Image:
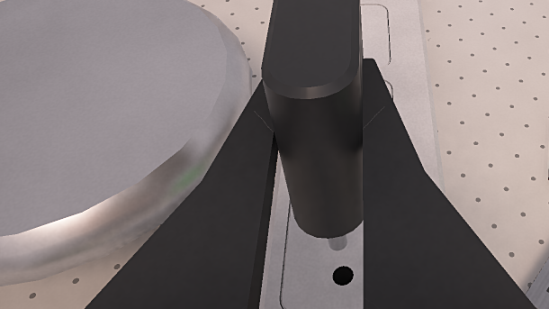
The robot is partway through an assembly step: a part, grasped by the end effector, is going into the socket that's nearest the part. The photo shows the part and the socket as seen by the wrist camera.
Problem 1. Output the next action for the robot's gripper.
It's lined up and straight, so slide it straight in.
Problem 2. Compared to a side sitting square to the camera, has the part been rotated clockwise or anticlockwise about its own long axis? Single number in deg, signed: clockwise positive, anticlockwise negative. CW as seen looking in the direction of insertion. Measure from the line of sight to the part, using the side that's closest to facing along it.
7
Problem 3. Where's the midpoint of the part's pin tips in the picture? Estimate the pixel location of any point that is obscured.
(339, 208)
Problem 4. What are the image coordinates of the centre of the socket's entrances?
(343, 242)
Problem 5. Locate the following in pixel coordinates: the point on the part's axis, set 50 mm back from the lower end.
(319, 54)
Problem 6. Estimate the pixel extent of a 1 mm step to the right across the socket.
3.8
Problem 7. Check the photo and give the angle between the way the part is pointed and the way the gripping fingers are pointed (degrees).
90°
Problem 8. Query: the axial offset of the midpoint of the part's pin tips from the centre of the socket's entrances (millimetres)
16.6 mm
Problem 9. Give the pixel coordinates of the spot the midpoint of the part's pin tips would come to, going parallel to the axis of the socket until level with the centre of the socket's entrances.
(343, 243)
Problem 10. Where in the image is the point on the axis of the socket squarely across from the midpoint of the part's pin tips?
(339, 206)
